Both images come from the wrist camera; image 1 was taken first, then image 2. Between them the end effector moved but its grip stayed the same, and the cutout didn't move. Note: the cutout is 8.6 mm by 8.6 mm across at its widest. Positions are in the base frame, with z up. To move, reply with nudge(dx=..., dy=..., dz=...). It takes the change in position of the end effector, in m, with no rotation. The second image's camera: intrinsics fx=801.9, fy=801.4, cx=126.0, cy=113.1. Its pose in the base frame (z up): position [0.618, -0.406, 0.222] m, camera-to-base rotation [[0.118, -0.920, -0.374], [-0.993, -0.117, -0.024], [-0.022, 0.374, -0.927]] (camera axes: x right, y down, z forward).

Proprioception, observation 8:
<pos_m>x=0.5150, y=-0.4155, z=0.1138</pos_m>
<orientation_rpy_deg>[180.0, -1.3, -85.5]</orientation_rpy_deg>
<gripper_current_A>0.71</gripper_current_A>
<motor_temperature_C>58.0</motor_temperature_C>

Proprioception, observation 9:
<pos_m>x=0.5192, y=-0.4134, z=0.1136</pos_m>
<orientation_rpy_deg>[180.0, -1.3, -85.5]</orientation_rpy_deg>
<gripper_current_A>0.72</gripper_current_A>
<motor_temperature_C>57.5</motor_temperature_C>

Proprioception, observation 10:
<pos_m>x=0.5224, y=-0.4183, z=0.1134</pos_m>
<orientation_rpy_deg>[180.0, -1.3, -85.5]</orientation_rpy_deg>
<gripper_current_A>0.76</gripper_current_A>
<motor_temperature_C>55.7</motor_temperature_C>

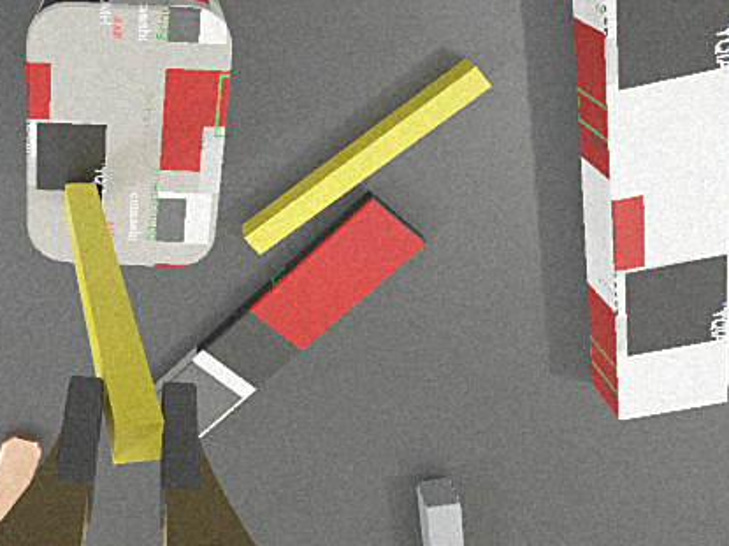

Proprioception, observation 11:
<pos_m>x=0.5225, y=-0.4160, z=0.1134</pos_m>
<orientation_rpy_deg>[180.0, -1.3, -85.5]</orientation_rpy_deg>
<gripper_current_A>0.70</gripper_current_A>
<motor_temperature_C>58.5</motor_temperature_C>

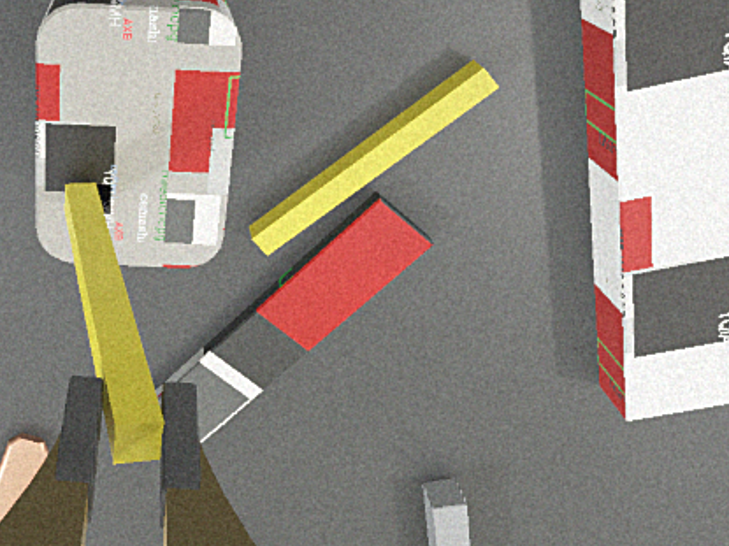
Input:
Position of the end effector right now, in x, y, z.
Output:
x=0.5225, y=-0.4160, z=0.1134
